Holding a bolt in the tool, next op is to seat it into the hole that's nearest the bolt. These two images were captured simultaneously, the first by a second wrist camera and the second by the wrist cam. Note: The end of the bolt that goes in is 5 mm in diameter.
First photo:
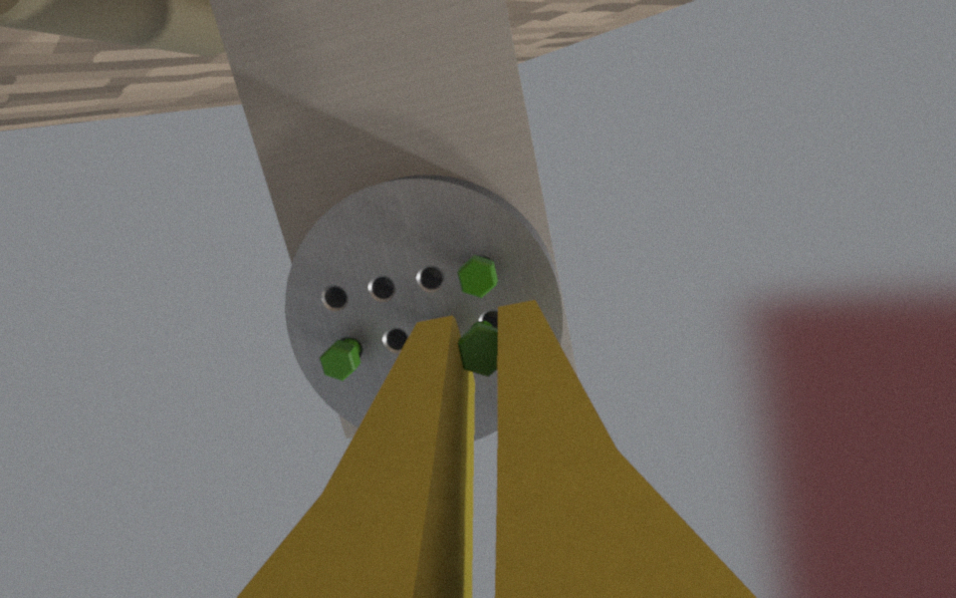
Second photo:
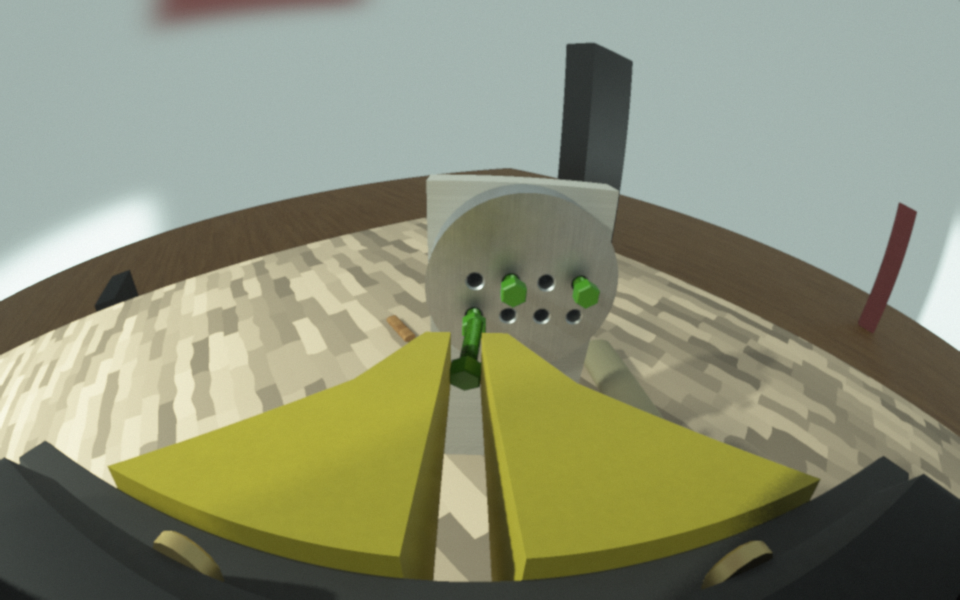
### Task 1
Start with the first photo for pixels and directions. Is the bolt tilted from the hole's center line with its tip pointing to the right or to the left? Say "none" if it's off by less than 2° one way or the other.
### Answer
Left

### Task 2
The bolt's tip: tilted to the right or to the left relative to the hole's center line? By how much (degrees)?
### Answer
3° left

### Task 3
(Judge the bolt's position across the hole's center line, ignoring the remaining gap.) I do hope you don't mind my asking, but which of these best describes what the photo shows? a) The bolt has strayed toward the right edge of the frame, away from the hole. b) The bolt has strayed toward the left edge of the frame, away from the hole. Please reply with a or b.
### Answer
b

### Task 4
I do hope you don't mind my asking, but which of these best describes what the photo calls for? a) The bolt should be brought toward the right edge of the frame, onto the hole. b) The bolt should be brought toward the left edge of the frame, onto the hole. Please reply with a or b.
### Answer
a

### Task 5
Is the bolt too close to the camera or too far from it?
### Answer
Too close

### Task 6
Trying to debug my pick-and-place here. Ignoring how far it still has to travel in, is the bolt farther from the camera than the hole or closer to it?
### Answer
Closer

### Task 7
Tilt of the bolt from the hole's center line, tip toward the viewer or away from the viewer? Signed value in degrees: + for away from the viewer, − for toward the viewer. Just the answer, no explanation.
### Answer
11

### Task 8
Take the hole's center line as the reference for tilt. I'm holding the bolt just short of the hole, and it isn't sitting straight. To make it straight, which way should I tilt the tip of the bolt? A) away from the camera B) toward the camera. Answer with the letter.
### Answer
B

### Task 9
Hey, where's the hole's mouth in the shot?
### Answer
[492, 322]

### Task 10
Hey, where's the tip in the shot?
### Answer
[481, 332]

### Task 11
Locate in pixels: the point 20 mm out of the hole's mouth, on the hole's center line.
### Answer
[486, 352]

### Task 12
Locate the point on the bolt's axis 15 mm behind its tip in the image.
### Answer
[482, 344]

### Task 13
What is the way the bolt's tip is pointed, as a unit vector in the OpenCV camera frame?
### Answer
[0.00, -0.09, 1.00]

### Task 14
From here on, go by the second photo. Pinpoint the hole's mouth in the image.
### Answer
[474, 281]

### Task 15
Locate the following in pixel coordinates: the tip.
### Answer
[475, 322]

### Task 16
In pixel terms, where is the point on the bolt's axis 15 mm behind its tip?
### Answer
[468, 360]

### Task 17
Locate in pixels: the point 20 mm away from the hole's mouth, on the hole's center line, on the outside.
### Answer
[475, 312]

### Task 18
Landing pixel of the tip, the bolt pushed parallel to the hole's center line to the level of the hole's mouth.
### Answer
[474, 292]

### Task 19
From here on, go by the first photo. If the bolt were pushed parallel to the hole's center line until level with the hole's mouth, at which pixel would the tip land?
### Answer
[488, 306]
